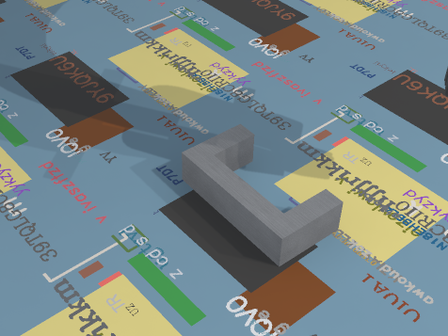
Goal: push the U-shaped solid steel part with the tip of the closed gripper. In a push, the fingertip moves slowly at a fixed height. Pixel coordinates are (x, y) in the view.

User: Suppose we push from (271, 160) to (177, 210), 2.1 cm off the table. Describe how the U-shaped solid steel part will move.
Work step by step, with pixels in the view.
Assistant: In the view, it goes mostly left.
The center of mass is at (249, 194). Projected to the push's height, it's at (250, 187).
The push's line passes above the center of mass.
Pushing left, above the center of mass, turns it counterclockwise.
Answer: It slides, and turns counterclockwise by about 40° (seen from above).
